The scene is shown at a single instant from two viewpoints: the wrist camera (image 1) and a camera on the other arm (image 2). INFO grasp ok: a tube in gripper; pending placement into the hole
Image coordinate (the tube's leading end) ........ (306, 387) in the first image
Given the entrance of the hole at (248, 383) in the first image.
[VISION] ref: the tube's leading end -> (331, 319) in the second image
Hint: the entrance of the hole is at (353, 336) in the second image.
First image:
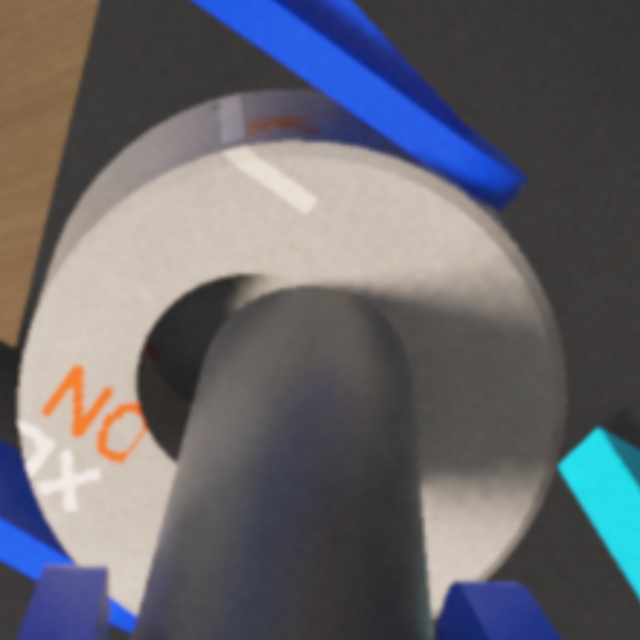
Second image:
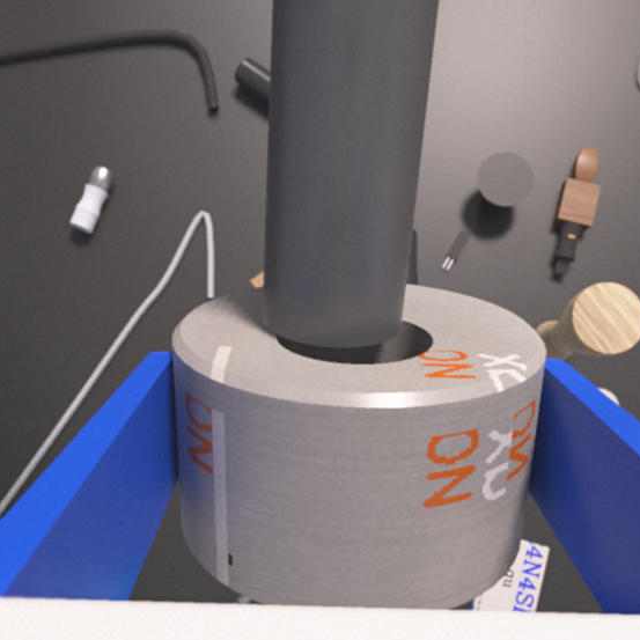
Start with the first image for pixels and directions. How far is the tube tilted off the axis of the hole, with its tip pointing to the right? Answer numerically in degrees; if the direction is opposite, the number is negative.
4.3
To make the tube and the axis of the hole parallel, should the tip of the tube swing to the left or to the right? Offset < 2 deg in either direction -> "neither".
left
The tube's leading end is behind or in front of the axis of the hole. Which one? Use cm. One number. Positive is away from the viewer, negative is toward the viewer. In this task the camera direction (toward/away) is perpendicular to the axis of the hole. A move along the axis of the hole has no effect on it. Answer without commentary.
0.09
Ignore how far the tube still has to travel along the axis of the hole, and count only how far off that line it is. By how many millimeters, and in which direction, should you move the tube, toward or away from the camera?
0.9 mm toward the camera
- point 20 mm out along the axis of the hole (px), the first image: (252, 446)
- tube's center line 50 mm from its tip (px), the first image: (289, 573)
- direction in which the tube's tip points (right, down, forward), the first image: [0.14, -0.38, 0.92]
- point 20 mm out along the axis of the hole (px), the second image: (358, 207)
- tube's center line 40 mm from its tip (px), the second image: (351, 55)
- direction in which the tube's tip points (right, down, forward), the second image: [-0.05, 0.92, 0.40]
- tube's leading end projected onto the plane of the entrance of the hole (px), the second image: (331, 325)
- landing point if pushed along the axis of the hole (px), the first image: (305, 384)
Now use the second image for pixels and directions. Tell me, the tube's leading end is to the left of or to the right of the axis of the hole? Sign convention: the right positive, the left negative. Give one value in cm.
-0.37
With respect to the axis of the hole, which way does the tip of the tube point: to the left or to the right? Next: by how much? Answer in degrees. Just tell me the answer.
left, 2.6 deg
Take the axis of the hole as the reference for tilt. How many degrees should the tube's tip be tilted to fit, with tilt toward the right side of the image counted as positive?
2.6°
